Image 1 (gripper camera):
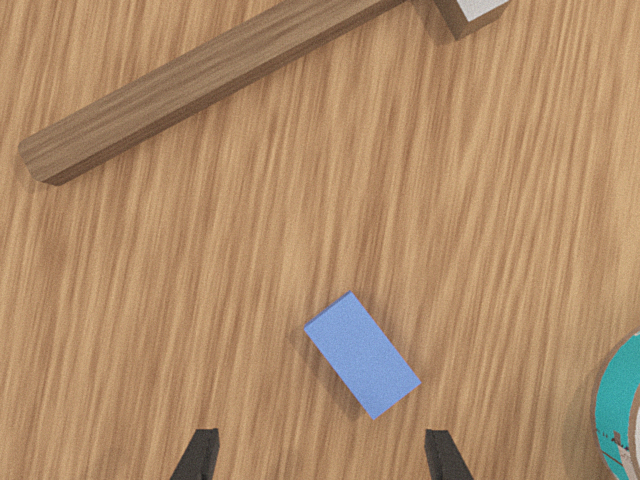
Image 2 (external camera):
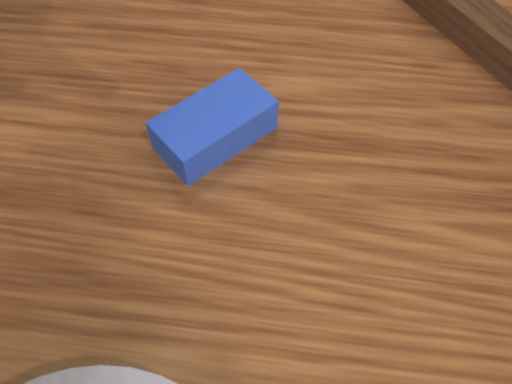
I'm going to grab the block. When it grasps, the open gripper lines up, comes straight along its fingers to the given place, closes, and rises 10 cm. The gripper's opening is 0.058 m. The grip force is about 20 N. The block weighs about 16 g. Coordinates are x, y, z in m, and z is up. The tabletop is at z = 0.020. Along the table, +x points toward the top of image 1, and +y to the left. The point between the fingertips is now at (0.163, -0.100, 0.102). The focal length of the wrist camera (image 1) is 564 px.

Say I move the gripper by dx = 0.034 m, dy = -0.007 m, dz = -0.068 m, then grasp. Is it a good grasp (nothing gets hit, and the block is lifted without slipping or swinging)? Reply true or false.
false

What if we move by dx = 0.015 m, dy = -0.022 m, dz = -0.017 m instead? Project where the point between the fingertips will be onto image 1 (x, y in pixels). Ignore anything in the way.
(391, 370)

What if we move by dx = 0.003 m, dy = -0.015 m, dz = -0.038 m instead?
(365, 392)

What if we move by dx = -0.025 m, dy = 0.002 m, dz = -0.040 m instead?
(316, 473)
